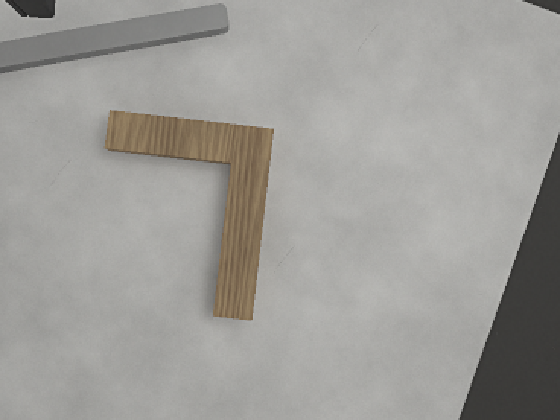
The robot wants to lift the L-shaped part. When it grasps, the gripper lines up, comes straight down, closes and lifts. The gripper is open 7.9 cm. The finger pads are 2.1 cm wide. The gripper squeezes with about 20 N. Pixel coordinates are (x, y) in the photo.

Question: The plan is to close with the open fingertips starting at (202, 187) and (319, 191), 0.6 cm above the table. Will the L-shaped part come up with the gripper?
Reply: Yes
